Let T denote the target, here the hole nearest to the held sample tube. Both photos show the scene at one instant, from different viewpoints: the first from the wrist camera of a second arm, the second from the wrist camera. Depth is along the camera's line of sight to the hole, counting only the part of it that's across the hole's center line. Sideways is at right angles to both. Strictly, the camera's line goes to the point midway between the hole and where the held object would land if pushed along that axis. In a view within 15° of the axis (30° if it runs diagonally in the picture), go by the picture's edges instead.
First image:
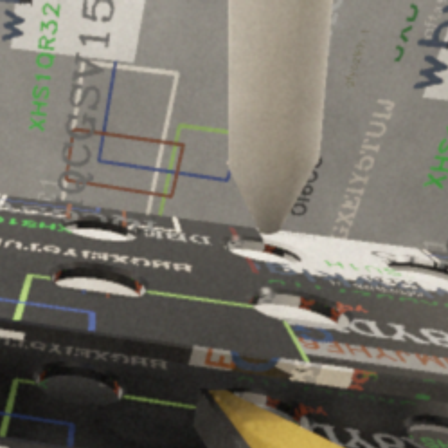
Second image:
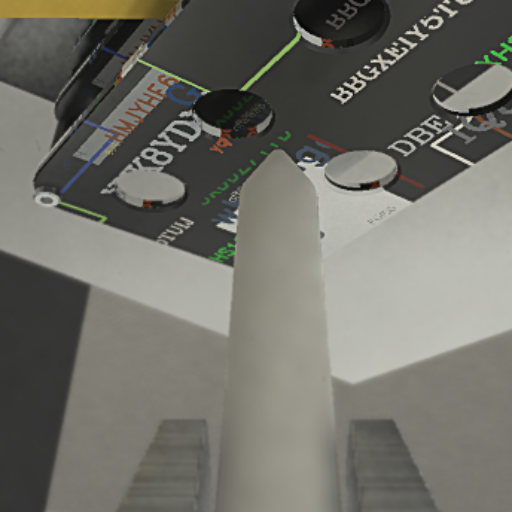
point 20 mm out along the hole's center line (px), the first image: [340, 189]
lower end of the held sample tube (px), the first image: [269, 230]
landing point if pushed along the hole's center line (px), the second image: [278, 112]

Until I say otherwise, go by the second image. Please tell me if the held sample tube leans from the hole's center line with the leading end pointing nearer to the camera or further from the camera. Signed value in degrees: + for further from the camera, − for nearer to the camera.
20

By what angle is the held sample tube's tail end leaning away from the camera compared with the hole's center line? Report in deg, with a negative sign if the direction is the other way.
-20

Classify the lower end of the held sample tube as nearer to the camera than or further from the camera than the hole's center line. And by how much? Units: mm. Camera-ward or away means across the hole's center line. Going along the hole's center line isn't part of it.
nearer, 2.0 mm

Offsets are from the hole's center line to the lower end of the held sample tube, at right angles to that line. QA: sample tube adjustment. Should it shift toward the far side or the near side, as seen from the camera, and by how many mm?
Far side, 2.0 mm

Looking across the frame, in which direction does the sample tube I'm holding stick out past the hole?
To the right.
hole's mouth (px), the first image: [299, 307]
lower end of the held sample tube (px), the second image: [278, 156]
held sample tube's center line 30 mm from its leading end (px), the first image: [277, 44]
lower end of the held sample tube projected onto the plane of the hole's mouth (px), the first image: [252, 288]
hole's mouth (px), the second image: [231, 117]
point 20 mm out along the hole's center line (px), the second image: [226, 204]
